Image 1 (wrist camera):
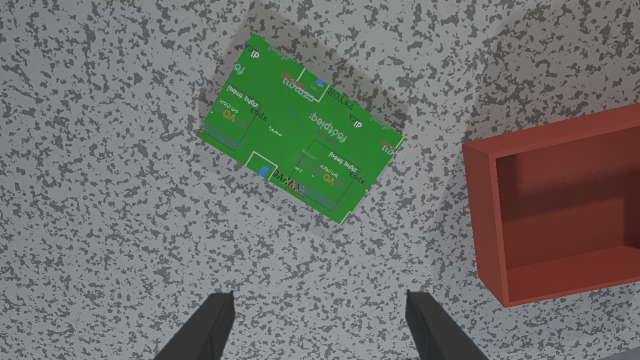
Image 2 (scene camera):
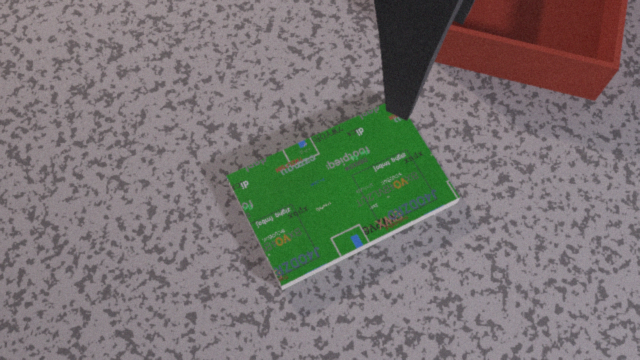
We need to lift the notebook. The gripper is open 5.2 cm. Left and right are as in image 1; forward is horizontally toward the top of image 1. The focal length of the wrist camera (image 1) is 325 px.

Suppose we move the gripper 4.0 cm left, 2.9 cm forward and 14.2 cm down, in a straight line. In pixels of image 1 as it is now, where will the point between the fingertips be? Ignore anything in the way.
[263, 139]

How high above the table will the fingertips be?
2.0 cm

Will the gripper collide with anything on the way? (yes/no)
no

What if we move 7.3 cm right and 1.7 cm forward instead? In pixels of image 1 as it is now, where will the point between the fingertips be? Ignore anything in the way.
[571, 252]

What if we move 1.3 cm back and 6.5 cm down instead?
[319, 245]

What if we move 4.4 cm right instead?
[465, 303]

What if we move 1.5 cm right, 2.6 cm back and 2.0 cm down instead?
[357, 327]
